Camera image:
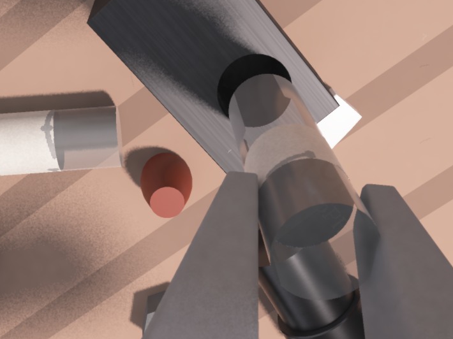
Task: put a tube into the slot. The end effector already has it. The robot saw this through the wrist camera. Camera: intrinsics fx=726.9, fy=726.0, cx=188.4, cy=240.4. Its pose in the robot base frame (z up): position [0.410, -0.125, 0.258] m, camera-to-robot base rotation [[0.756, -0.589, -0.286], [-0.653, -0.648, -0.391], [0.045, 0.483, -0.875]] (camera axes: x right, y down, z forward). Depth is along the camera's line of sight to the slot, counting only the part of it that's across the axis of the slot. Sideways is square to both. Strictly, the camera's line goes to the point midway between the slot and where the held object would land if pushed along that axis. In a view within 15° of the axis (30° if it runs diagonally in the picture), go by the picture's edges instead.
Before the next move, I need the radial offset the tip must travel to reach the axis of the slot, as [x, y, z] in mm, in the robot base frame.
[0.1, 2.9, 0.0]
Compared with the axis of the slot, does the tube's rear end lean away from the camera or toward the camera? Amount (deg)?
0 degrees
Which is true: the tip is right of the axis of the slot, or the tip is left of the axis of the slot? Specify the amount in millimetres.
0.7 mm right
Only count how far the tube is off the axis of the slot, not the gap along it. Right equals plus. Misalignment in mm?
0.7 mm
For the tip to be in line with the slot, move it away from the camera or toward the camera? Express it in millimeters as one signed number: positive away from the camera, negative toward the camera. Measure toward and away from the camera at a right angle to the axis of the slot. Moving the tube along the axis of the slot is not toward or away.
-2.8
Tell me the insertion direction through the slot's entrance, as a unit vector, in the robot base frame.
[0.00, 0.00, -1.00]
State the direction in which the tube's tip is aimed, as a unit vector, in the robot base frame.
[0.00, 0.00, -1.00]
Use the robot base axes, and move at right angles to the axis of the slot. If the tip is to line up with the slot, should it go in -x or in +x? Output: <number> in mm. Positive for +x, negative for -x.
0.1
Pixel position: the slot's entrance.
[254, 91]
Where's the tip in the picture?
[264, 108]
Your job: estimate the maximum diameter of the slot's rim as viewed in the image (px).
77
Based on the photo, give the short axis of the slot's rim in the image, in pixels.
72
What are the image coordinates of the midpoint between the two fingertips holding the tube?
[306, 201]
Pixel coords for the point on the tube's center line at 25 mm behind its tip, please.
[277, 139]
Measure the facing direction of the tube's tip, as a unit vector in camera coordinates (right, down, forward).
[-0.04, -0.48, 0.87]
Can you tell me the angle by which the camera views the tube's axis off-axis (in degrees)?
20
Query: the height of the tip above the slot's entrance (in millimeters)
9.9
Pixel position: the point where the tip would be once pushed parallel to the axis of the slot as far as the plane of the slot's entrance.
[260, 98]
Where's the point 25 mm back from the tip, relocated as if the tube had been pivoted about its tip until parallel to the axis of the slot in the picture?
[277, 139]
